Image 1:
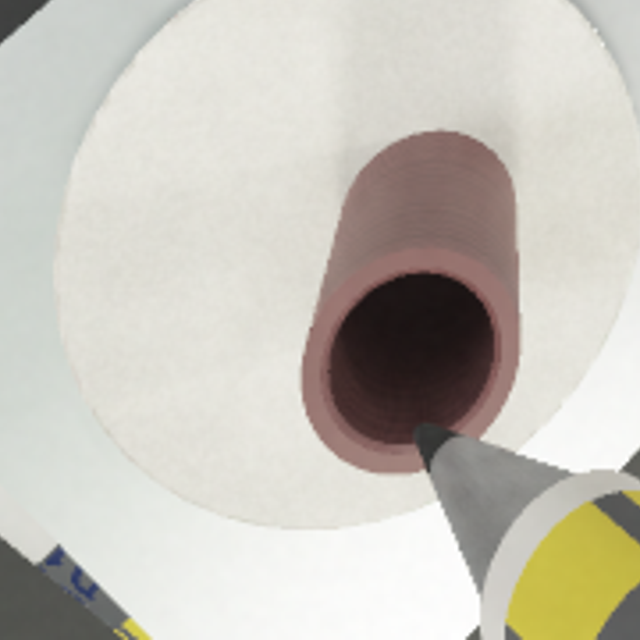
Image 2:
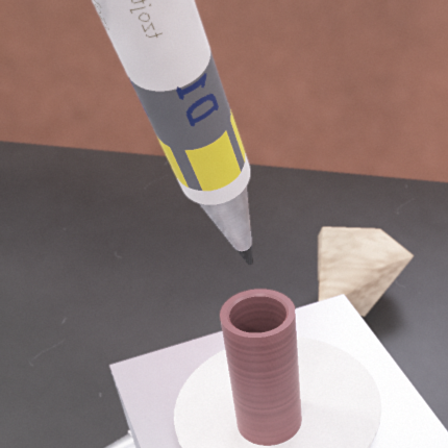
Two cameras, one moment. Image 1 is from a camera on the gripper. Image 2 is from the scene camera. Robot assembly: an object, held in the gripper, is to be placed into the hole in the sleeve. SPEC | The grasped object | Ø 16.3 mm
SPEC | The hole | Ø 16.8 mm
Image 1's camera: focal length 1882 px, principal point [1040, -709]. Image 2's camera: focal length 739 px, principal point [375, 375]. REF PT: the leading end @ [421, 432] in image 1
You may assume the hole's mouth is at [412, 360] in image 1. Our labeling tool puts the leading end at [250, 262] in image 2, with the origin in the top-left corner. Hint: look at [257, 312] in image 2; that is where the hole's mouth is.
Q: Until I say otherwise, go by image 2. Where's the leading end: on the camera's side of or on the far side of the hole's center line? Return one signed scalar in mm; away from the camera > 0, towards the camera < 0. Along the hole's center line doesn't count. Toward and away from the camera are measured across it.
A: -2
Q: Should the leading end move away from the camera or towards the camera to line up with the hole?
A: away
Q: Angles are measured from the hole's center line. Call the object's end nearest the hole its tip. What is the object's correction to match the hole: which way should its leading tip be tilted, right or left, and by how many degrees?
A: Left, 9 degrees
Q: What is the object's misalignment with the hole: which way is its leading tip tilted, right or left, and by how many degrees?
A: Right, 9 degrees
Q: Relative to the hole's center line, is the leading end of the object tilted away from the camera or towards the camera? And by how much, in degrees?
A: away, 19 deg
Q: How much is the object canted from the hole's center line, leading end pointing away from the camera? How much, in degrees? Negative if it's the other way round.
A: +19
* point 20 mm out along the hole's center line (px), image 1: [402, 438]
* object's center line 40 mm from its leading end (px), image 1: [596, 599]
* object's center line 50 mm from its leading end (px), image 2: [198, 134]
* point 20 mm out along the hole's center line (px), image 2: [251, 257]
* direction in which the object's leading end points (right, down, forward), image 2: [0.07, 0.41, 0.91]
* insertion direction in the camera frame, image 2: [-0.03, 0.70, 0.71]
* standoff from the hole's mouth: 19 mm
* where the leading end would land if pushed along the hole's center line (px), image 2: [256, 316]
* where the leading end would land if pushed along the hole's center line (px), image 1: [429, 356]
